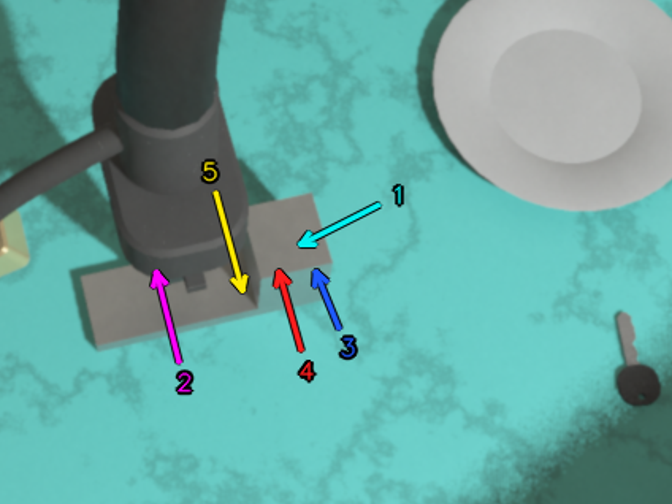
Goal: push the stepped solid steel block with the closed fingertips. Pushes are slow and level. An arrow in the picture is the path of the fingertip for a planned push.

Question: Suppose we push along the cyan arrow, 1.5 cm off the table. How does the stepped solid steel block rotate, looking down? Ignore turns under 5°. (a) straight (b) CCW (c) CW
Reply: a
